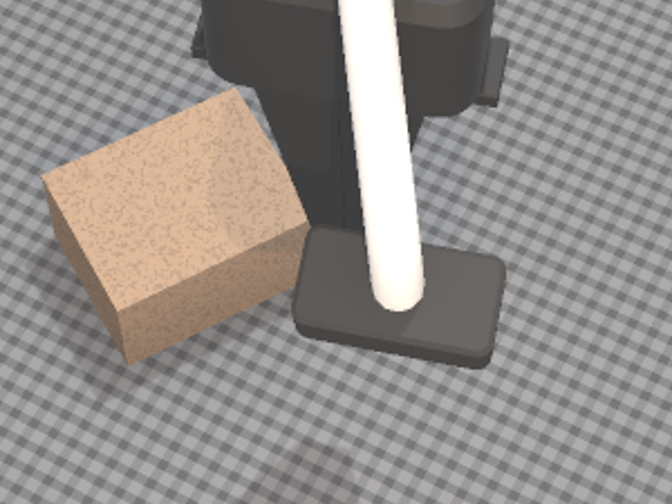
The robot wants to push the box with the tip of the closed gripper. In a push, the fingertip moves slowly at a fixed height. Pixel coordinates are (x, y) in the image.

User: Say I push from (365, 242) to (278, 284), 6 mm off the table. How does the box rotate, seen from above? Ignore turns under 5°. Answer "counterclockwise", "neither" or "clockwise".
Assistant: clockwise

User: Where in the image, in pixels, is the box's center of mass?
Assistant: (181, 225)

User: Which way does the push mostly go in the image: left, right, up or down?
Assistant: left
